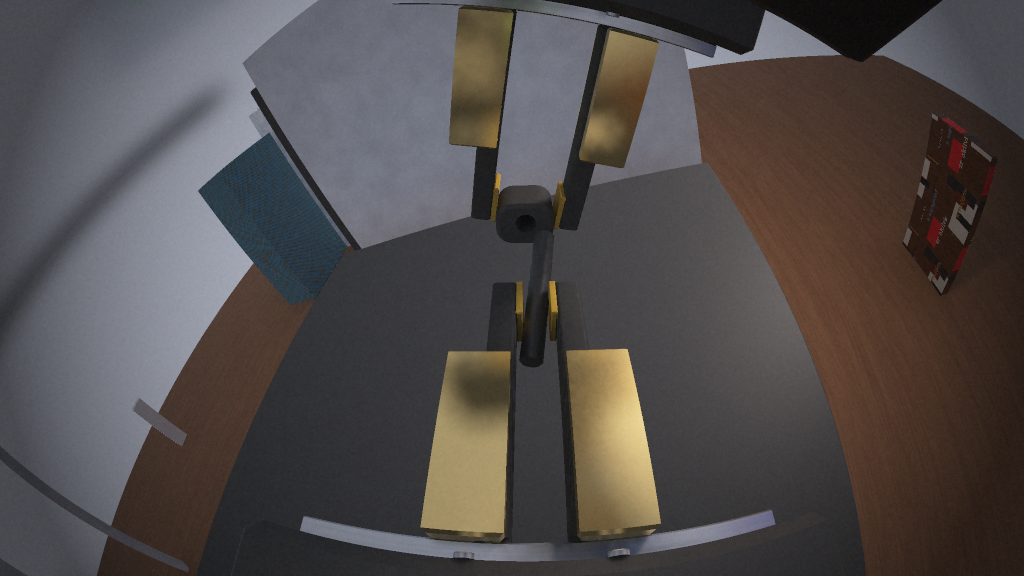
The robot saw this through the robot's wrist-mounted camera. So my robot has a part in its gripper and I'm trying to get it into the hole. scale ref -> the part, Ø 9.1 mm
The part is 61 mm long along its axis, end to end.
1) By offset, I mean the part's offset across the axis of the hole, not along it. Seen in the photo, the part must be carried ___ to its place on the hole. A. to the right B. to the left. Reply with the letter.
B
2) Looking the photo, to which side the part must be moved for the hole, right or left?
Left
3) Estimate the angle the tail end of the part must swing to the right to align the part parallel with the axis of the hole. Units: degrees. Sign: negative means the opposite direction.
7.2
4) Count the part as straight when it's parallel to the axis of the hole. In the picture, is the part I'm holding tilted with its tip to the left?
No
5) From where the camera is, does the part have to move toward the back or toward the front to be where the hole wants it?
front
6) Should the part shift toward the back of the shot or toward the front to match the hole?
Toward the front
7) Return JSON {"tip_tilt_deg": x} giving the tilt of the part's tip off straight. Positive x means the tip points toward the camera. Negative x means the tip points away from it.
{"tip_tilt_deg": 18.4}
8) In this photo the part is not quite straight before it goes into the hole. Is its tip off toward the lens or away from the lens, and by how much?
Toward the lens, 18.4°
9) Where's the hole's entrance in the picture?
[525, 223]
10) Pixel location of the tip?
[544, 234]
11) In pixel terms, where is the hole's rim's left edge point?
[515, 224]
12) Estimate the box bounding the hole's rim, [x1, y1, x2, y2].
[515, 214, 536, 232]
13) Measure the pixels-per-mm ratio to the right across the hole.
2.1
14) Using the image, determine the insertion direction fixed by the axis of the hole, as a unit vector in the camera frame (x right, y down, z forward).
[0.03, -0.65, 0.76]
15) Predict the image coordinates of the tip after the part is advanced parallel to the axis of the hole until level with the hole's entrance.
[543, 225]
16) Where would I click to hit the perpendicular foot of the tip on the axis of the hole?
[525, 233]
